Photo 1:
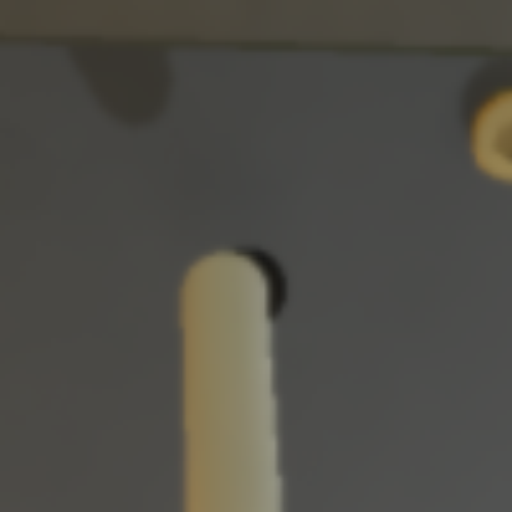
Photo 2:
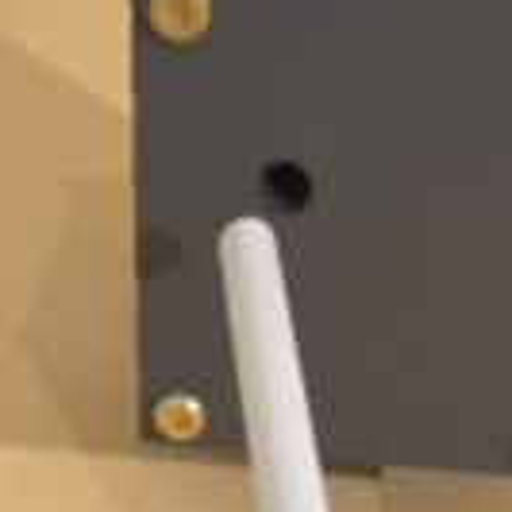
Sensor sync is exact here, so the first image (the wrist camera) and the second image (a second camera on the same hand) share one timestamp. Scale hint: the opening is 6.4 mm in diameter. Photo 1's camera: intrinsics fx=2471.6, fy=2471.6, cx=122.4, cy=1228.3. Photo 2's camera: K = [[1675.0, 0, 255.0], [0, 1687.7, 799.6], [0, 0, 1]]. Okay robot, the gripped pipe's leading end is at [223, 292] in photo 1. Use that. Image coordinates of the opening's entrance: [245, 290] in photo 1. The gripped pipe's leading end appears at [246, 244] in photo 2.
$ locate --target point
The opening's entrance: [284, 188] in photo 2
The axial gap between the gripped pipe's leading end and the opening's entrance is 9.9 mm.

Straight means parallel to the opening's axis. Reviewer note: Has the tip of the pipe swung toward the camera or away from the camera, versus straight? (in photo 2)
The tip has swung 3° away from the camera.
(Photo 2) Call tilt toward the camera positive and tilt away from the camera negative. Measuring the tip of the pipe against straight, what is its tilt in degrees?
-3°
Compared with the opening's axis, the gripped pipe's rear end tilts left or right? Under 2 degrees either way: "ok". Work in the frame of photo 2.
right
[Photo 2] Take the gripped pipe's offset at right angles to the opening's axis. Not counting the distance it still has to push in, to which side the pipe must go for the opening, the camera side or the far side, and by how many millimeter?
To the camera side, 2.6 mm.
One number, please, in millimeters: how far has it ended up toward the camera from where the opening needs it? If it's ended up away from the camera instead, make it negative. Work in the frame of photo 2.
-2.6 mm
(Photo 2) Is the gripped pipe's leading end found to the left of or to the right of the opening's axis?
left
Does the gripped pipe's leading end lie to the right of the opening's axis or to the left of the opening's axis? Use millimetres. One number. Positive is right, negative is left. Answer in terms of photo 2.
-2.7
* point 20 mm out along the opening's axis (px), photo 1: [254, 388]
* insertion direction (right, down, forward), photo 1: [0.01, -0.64, 0.77]
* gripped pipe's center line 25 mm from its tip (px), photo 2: [267, 363]
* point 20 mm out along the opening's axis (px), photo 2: [266, 274]
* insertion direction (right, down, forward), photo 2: [0.11, -0.70, 0.70]
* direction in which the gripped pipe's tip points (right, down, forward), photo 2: [-0.08, -0.70, 0.70]
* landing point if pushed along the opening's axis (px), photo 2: [256, 203]
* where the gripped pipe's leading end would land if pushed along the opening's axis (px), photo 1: [220, 247]
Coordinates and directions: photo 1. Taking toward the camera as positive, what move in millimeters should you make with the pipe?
-3.4 mm
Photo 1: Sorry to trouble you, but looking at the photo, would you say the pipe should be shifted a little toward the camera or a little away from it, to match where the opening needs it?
away
